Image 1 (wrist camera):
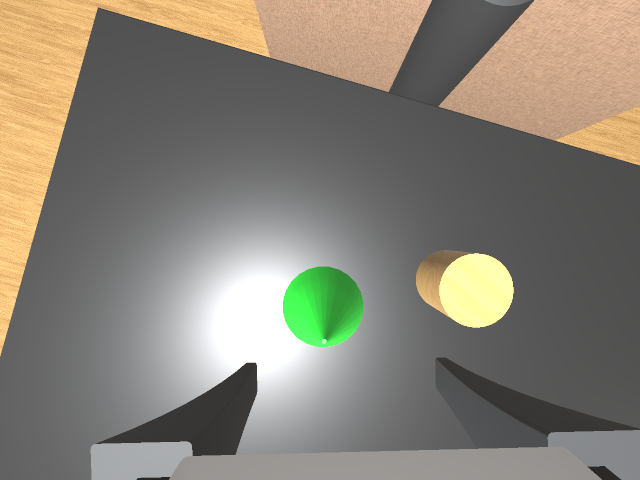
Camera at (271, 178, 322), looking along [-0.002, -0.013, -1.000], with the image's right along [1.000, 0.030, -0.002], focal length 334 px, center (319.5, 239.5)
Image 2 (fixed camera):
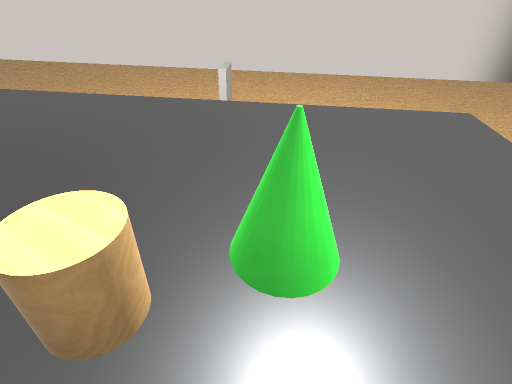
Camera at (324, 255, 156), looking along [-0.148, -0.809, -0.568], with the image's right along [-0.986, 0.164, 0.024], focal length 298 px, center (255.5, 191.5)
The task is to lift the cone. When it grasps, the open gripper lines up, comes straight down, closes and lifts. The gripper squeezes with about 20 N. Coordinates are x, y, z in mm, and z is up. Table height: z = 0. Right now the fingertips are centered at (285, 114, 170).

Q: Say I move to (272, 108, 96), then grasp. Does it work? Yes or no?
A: Yes

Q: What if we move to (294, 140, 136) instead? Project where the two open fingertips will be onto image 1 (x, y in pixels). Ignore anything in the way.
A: (286, 306) and (432, 302)

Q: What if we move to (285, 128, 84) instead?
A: (280, 307) and (394, 304)

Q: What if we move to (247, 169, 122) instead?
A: (212, 251) and (349, 247)

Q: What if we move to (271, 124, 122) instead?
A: (249, 326) and (385, 322)

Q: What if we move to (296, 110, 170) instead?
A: (281, 386) and (460, 381)

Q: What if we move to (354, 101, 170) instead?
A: (405, 409) and (584, 405)

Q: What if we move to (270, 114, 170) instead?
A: (224, 376) and (402, 371)
